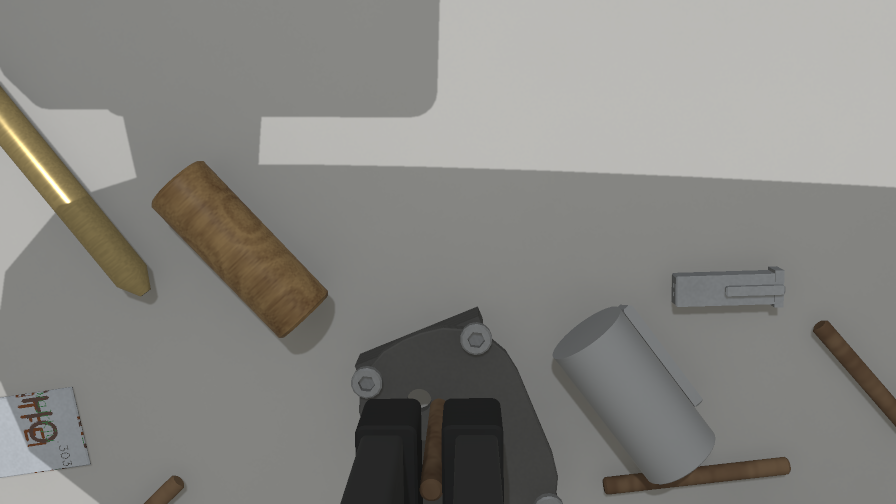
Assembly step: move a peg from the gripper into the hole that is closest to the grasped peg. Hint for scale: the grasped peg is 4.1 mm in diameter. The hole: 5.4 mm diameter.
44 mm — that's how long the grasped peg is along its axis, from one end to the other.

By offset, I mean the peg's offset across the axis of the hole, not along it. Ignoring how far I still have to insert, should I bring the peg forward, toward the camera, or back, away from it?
I should bring it forward.

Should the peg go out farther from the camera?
No

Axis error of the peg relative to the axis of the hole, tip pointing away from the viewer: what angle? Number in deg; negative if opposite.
0

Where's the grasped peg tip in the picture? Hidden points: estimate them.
(439, 406)

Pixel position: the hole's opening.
(419, 400)

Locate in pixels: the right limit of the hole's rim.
(431, 402)

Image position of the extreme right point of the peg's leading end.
(446, 407)

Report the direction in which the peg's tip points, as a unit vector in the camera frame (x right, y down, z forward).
[0.02, -0.16, 0.99]

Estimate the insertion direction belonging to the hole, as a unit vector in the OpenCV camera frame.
[0.02, -0.16, 0.99]

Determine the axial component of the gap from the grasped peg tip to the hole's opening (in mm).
0 mm
